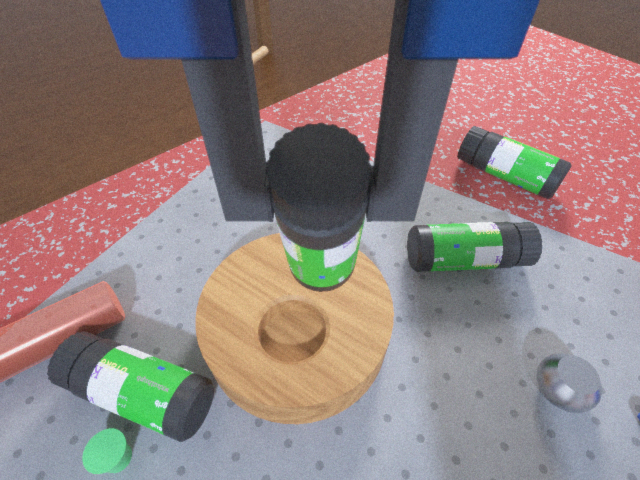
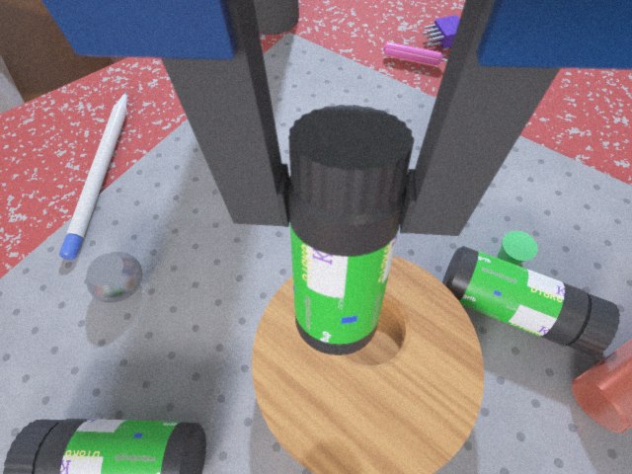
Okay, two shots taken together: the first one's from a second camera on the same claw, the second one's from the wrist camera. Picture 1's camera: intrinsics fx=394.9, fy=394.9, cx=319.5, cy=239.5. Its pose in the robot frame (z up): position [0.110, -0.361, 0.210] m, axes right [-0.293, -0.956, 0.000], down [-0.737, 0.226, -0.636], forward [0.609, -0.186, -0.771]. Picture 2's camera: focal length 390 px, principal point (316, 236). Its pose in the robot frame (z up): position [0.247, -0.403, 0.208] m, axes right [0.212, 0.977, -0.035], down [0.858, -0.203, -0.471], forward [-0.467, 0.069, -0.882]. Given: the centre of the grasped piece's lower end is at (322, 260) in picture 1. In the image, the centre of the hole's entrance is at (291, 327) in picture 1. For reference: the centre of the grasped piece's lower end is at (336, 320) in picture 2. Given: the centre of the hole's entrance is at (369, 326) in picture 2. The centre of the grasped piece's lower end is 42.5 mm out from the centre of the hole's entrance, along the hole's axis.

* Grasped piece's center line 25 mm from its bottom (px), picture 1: (321, 238)
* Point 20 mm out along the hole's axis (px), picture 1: (289, 307)
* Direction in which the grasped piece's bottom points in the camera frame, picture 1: [0.02, 0.38, 0.92]
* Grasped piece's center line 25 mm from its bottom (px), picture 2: (339, 276)
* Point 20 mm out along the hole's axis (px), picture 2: (373, 313)
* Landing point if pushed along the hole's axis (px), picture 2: (335, 346)
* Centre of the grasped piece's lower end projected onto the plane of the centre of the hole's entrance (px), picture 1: (321, 309)
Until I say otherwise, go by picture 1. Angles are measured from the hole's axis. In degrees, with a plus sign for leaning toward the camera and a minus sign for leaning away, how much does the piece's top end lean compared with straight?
+17°
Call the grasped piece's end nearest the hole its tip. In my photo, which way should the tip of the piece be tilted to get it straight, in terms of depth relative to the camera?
Toward the camera
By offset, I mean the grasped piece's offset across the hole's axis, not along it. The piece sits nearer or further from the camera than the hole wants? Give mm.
Further, 9.6 mm.
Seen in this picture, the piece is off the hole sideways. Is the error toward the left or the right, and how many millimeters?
Toward the right, 15.8 mm
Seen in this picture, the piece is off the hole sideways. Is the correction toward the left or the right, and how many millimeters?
Toward the left, 15.8 mm
